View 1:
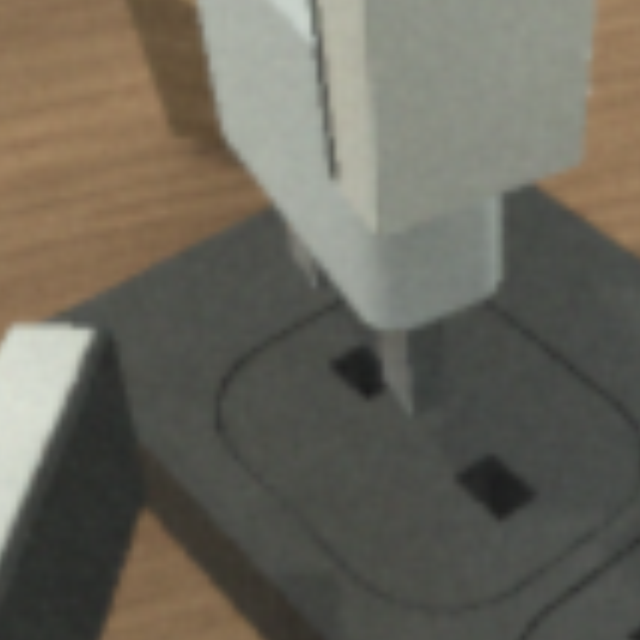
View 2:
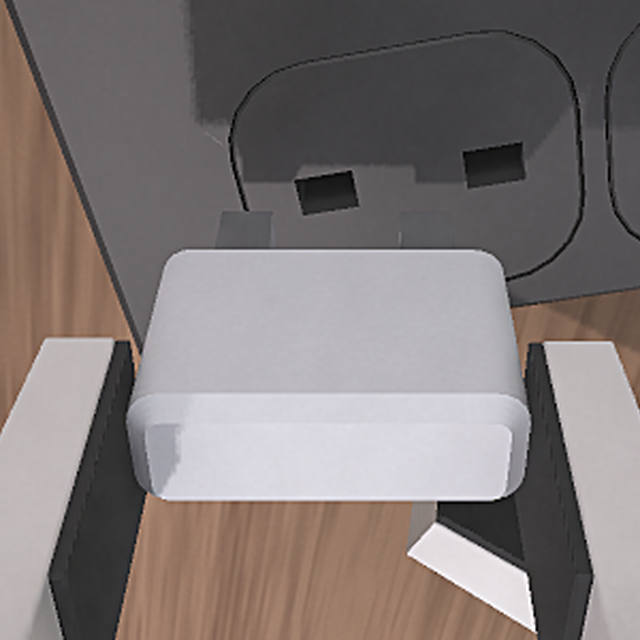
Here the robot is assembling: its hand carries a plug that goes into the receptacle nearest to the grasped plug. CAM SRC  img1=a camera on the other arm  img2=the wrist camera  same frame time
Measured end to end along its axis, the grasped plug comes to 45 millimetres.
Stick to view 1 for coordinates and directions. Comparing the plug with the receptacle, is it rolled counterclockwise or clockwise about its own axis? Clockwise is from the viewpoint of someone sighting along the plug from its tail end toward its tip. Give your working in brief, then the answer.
Across its tip, its midline runs from (349, 335) to (383, 321)
Matched to the receptacle, that would run from (351, 337) to (381, 319)
So it's rolled about 11° clockwise
So: Clockwise

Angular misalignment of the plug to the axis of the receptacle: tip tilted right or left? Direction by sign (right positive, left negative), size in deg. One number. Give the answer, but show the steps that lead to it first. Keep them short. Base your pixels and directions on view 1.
Tip at (366, 328)
10 mm back along its center line: (358, 257)
If it were straight, that would be at (358, 257)
The difference has a component of 0.0 px right
At about 9.98 px/mm, that's 0.0 / 9.98 = 0.0 mm
Its tail end leans asin(0.0 / 10) = 0° that way
So: 0

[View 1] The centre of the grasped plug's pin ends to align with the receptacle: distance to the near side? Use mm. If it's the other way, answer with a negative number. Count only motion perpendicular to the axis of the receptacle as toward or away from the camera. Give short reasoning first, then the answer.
View 1: tip at (366, 328), receptacle at (428, 426)
View 2: tip at (336, 223), receptacle at (410, 179)
Let g be the gap along the axis, d the offset away from view 1's camera, and s the offset to the right in view 1
s ≈ -5.7 mm
In view 1 it looks 10.9 mm out along the axis: 0.66 g + 0.75 d + 0.02 s = 10.9
In view 2 it looks 4.6 mm out along the axis: 0.46 g - 0.44 d - 0.77 s = 4.6
Solving: g = 7.9 mm, d = 7.8 mm
So: 7.8

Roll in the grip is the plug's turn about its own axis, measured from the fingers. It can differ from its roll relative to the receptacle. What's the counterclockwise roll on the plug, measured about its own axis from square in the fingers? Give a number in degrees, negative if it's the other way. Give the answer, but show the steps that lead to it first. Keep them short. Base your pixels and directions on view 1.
Across its tip, its midline runs from (349, 335) to (383, 321)
Square in the fingers, that would run from (349, 335) to (383, 321)
So it's rolled about 0°
So: 0
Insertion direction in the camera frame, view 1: [-0.02, 0.68, 0.73]
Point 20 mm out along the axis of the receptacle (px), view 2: (416, 261)
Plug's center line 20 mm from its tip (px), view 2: (334, 313)
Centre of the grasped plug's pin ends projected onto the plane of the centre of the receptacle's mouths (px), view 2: (337, 193)
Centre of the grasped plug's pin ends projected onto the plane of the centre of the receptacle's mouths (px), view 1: (371, 379)

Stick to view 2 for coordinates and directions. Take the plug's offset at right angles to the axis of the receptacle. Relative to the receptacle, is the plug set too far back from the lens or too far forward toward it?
Too far back from the lens, 1.7 mm.

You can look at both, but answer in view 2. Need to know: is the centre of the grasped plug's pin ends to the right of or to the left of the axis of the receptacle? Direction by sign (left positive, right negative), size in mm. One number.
9.5

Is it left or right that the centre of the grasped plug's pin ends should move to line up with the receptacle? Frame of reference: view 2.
Right
